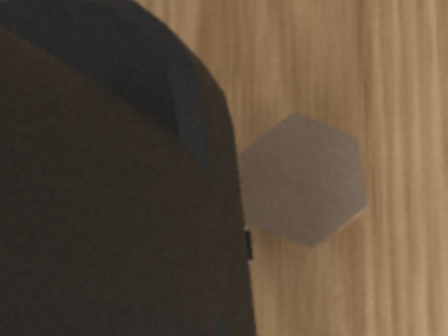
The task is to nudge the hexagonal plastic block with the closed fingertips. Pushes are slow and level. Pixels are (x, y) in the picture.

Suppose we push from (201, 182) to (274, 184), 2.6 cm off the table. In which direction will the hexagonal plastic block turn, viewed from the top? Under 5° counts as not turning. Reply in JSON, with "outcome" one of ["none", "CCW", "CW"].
{"outcome": "none"}
